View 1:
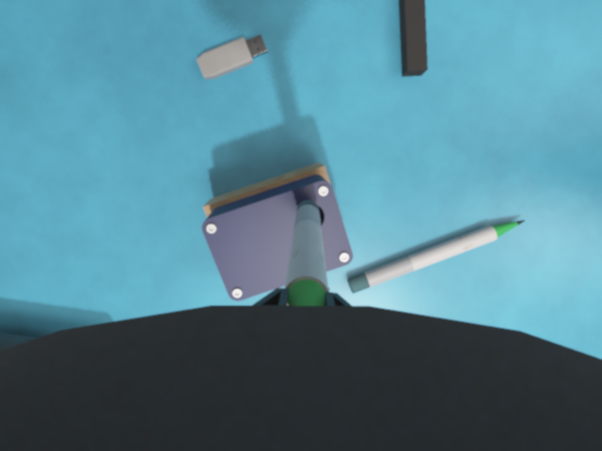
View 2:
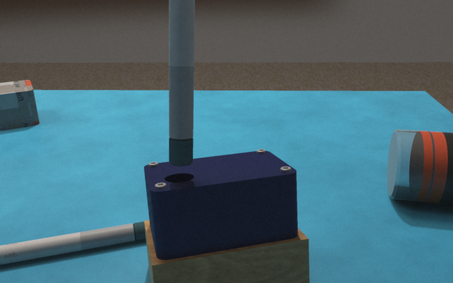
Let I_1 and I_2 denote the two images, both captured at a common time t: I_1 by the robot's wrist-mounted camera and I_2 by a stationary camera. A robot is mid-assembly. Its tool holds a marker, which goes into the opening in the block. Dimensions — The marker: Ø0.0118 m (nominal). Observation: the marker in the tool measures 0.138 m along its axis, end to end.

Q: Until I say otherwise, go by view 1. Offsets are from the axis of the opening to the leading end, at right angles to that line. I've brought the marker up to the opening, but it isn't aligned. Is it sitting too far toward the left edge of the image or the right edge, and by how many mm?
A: The left edge, 3 mm
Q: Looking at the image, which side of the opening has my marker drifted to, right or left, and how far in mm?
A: Left, 3 mm
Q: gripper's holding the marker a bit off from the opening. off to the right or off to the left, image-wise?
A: to the left
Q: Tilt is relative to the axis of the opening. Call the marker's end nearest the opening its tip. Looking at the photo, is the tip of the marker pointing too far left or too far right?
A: It's pointing too far right.
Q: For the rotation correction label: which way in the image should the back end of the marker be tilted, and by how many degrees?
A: Right, 5.0°
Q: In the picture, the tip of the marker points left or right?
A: right
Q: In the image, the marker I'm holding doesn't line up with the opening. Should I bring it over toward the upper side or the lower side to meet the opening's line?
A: lower
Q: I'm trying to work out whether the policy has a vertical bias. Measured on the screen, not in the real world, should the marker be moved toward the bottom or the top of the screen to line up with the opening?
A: Bottom
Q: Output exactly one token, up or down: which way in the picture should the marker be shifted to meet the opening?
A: down
